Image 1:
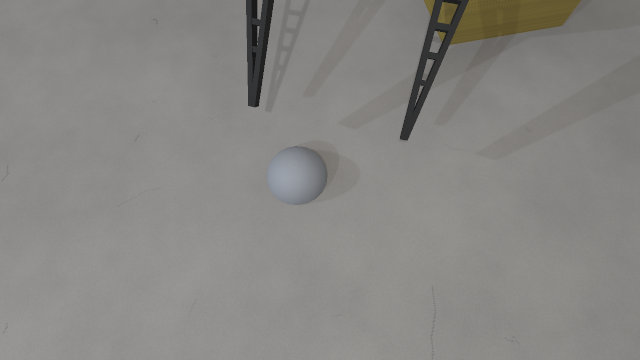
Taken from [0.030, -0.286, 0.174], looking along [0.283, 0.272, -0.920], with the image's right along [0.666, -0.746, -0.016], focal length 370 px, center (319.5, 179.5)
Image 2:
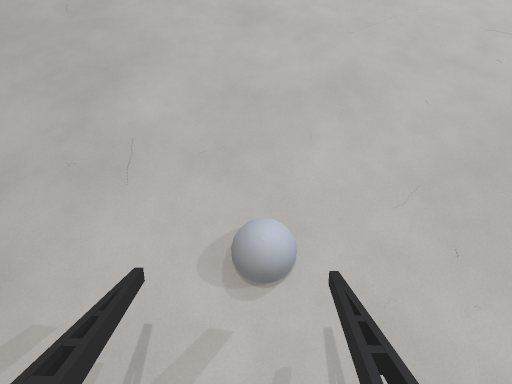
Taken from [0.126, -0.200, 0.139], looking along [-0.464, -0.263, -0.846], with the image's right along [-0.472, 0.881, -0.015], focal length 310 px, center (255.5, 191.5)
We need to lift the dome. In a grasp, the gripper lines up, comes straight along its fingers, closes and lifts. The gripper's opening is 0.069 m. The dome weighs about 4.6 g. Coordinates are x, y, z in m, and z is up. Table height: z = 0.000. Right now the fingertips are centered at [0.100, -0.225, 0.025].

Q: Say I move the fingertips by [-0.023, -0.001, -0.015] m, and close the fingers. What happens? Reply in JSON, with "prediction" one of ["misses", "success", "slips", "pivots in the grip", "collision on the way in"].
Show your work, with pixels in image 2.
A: Open fingertips: [185, 237] and [339, 240]
Their height above the table: 0.010 m
Way in: clear.
The fingers overlap it by 0.009 m from their tips.
They meet a corner or a slope.
That's too steep for friction to hold.
Answer: {"prediction": "slips"}
